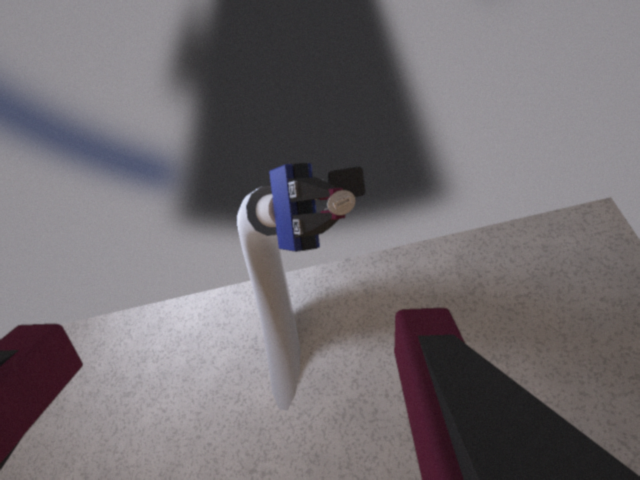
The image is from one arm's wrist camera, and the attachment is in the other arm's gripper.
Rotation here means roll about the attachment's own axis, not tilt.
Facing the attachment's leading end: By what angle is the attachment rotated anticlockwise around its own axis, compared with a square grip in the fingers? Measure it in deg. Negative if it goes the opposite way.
18.5

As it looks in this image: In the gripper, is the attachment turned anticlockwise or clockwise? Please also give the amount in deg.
Anticlockwise, 18.5°
